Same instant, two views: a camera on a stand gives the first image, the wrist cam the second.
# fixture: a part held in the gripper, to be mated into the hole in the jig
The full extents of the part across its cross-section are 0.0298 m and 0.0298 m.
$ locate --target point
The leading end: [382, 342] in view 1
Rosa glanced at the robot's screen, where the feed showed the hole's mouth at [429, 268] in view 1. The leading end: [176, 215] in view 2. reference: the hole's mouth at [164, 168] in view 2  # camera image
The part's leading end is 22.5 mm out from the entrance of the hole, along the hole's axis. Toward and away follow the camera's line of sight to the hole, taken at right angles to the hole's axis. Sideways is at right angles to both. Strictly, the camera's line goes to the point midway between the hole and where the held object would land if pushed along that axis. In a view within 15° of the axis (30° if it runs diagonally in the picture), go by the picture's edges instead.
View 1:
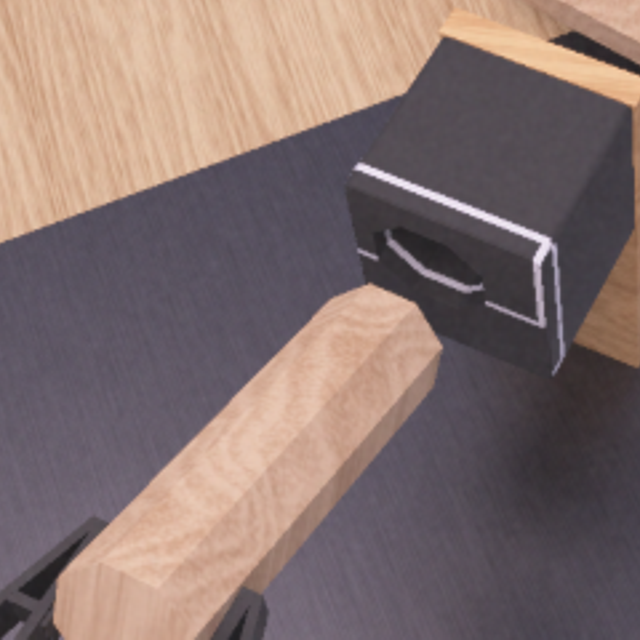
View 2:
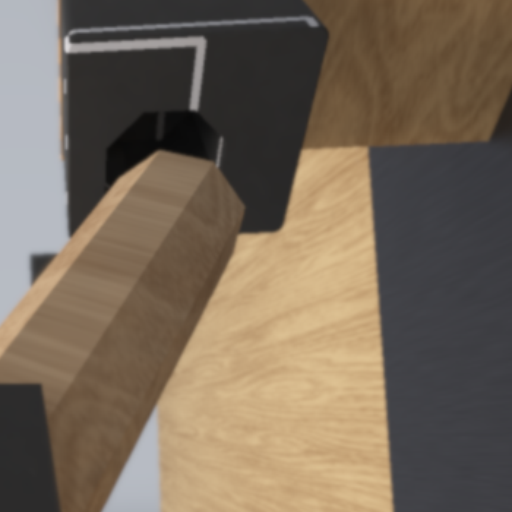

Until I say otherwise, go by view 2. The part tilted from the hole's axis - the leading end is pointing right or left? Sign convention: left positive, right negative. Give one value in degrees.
-24
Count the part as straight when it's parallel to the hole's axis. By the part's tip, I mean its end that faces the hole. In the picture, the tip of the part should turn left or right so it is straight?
left
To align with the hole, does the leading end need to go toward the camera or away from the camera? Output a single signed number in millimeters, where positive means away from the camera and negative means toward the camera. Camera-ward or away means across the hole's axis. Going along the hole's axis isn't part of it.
0
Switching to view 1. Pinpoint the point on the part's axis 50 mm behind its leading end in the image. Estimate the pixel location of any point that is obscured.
[272, 464]
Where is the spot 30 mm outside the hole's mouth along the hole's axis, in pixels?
[367, 368]
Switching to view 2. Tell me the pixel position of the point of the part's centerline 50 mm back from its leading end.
[94, 341]
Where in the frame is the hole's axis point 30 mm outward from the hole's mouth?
[181, 232]
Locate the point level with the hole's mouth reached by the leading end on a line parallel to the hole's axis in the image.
[164, 169]
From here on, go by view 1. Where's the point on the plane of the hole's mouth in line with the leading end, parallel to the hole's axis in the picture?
[428, 268]
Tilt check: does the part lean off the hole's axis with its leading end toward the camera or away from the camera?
Away
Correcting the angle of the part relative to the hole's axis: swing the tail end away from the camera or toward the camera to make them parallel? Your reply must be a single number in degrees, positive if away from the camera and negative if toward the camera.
+25
